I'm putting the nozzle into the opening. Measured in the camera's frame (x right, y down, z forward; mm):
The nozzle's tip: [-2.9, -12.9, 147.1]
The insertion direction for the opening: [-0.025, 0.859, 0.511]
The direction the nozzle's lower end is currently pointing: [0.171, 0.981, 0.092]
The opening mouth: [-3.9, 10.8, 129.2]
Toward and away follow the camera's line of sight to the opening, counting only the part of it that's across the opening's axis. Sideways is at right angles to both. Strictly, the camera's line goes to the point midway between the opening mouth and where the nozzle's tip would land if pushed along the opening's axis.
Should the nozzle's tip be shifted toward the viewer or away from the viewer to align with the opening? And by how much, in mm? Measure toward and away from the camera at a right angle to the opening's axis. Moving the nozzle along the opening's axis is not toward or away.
toward, 27.5 mm
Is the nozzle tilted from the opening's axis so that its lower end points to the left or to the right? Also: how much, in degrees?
right, 10.8 degrees
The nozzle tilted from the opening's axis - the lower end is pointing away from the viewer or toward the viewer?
toward
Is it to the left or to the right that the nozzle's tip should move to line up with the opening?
left
